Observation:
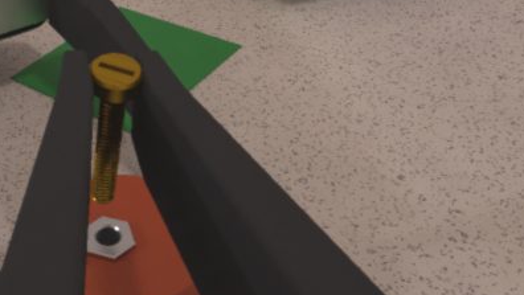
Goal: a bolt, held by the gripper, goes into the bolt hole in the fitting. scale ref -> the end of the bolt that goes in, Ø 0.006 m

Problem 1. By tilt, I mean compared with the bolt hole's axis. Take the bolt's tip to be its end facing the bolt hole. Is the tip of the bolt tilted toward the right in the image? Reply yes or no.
no

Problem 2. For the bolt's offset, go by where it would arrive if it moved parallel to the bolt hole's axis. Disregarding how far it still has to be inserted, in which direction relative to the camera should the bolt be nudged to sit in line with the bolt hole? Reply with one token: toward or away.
toward

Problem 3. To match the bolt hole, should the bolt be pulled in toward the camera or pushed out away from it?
Pulled in

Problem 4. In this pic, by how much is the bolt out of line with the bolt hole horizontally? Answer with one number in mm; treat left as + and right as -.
+1 mm

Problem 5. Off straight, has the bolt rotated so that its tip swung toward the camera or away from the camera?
Away from the camera

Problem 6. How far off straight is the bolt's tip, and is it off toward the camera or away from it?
9°, away from the camera
